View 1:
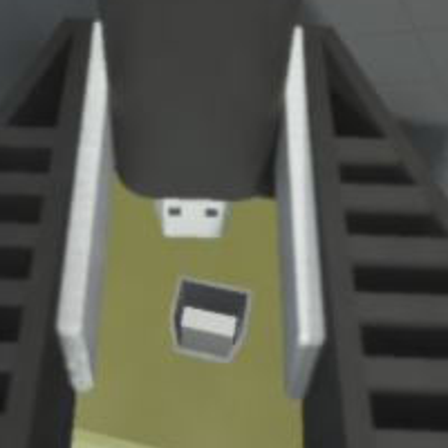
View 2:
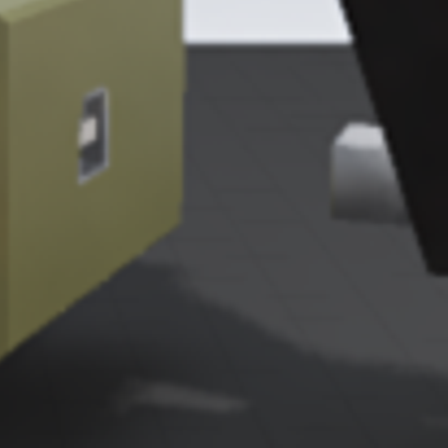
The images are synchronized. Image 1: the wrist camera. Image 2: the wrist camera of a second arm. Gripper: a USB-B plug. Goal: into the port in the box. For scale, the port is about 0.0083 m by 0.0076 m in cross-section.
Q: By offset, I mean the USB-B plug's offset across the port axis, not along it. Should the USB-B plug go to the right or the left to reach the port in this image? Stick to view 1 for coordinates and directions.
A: The right
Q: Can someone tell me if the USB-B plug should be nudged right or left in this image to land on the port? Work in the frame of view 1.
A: It should be nudged right.
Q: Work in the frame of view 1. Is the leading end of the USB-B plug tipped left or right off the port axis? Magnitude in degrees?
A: Left, 3 degrees
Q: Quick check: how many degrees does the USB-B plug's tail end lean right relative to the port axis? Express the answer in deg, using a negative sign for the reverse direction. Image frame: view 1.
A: 3
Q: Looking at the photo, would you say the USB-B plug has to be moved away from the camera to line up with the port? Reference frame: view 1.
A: No
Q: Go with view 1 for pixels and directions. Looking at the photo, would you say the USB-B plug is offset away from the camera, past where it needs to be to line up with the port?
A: Yes
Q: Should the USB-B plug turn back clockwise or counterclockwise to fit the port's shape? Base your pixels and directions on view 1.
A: clockwise
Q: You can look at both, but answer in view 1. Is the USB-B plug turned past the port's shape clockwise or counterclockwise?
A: counterclockwise
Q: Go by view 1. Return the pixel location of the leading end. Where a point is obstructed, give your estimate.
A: (193, 202)
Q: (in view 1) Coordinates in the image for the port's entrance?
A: (208, 319)
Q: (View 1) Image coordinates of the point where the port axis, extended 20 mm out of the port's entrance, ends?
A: (204, 247)
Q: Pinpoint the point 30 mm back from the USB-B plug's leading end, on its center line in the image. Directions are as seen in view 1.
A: (197, 32)
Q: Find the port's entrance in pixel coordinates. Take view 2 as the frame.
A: (93, 133)
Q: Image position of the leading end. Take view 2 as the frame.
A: (340, 169)
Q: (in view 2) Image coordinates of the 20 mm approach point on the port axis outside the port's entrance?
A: (285, 147)
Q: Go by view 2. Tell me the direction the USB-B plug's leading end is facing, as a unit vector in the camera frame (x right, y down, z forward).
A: [-0.94, -0.09, 0.33]
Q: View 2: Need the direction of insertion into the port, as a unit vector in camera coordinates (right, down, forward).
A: [-0.95, -0.08, 0.29]
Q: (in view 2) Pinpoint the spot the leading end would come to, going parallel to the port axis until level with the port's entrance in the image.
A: (98, 151)
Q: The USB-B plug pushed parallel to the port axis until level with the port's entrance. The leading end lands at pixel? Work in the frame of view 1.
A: (200, 298)
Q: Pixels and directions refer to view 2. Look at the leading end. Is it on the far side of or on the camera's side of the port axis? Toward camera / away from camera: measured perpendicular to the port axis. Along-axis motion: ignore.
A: Far side
